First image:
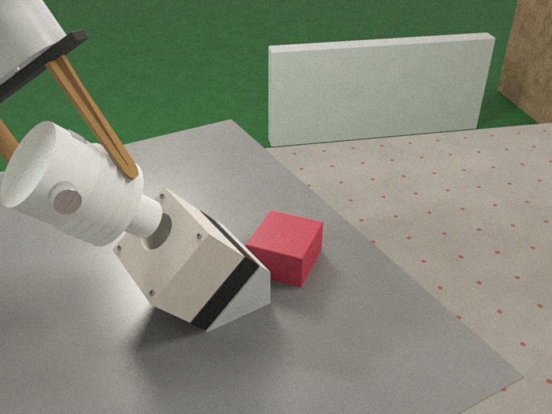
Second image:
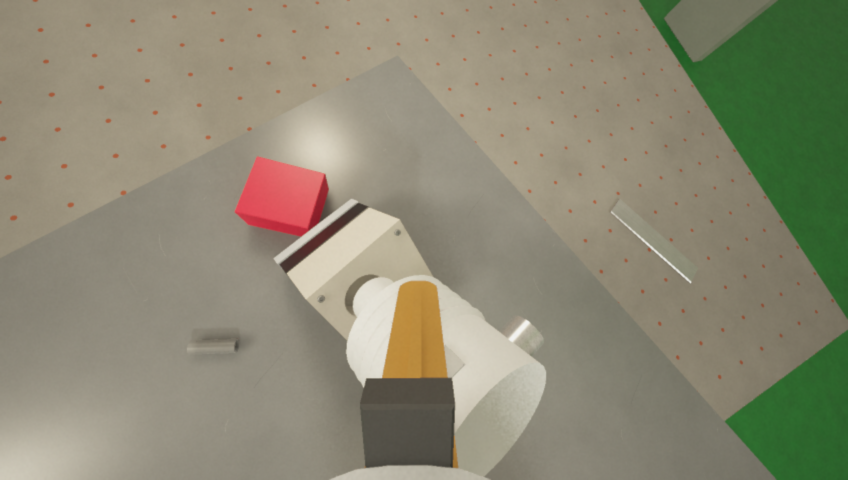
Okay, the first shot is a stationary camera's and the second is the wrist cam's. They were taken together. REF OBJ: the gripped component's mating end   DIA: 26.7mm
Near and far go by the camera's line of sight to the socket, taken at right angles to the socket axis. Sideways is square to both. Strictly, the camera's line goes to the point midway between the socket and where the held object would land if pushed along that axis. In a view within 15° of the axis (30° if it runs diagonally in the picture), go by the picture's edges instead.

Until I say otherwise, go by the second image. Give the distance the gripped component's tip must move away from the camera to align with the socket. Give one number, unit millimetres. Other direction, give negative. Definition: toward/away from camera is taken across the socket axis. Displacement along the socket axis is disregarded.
4

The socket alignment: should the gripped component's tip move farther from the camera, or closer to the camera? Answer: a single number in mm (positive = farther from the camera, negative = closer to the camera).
4

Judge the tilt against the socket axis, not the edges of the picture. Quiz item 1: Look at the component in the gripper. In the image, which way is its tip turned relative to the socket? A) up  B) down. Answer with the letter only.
A

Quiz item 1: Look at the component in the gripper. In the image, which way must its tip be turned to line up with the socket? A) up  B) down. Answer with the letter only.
B

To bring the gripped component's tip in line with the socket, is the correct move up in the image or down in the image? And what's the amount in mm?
down, 2 mm

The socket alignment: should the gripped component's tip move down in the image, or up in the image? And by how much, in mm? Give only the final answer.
down, 2 mm

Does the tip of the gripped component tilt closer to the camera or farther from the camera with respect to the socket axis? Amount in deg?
closer, 6 degrees
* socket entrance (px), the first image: (156, 231)
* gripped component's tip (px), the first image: (149, 220)
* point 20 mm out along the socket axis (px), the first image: (135, 219)
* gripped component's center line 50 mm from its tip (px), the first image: (85, 190)
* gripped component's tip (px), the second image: (374, 298)
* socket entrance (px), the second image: (367, 296)
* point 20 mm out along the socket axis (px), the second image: (383, 311)
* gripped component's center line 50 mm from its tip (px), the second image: (429, 356)
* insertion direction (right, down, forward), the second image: [-0.59, -0.26, 0.76]
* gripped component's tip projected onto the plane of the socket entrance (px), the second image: (365, 289)
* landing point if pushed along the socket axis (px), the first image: (161, 227)
